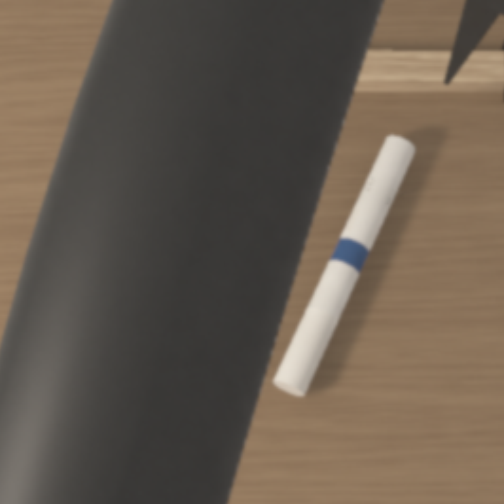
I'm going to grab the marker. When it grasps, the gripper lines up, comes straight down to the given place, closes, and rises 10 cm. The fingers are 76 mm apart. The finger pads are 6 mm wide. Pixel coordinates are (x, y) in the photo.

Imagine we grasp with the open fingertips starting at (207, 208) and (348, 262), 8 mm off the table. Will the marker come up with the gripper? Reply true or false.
false
